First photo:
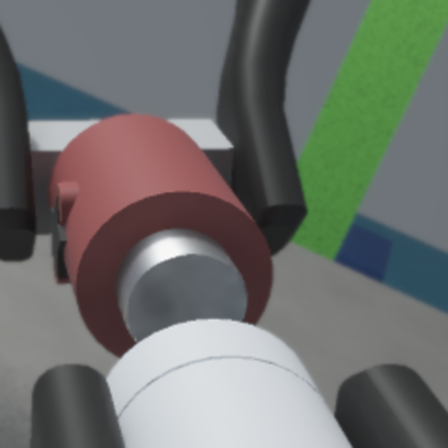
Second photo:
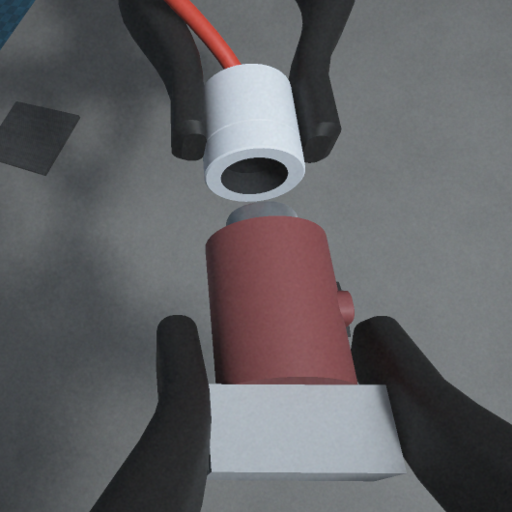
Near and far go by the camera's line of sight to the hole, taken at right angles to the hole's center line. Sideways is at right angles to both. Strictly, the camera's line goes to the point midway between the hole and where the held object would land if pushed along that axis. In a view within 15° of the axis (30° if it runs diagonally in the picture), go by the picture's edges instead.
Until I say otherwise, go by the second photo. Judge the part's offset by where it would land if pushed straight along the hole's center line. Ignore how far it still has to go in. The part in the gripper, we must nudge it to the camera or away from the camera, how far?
Away from the camera, 4.7 mm.

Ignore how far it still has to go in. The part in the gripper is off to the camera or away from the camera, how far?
To the camera, 4.7 mm.
